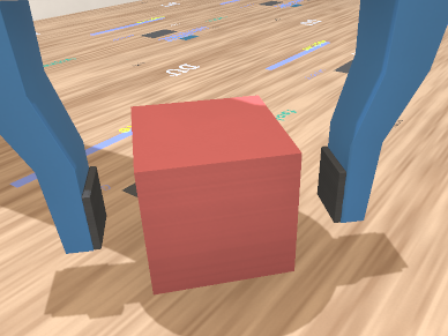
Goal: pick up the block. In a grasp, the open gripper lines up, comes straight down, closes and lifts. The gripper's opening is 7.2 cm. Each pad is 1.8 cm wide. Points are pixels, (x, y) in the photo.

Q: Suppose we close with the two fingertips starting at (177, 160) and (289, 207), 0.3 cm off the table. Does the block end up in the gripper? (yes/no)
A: no
